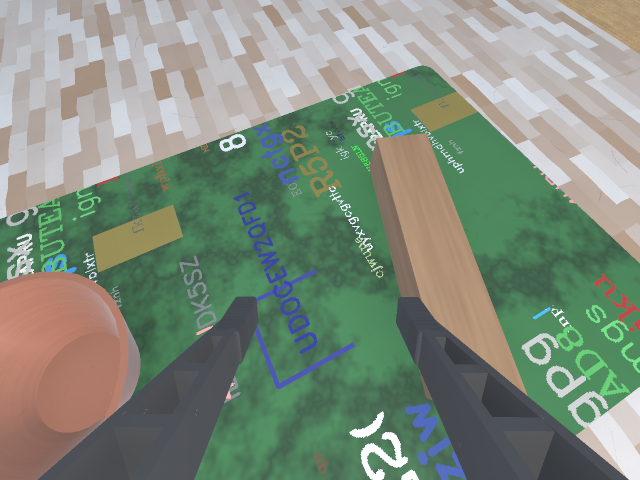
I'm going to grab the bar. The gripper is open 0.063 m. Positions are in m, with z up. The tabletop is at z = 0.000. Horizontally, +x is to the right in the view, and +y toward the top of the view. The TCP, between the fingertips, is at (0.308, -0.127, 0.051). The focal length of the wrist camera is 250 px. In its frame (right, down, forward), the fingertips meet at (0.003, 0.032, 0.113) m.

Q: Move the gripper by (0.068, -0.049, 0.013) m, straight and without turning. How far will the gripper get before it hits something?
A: All the way

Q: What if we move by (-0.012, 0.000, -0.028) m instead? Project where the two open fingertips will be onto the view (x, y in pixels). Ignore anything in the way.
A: (248, 316) and (361, 317)

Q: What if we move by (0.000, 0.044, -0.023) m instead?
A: (273, 241) and (377, 241)

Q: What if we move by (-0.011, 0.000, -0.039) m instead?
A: (254, 318) and (359, 319)

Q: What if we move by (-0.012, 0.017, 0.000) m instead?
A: (237, 274) and (368, 274)

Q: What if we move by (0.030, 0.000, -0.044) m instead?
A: (323, 319) and (426, 320)

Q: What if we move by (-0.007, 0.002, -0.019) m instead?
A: (253, 311) and (373, 312)
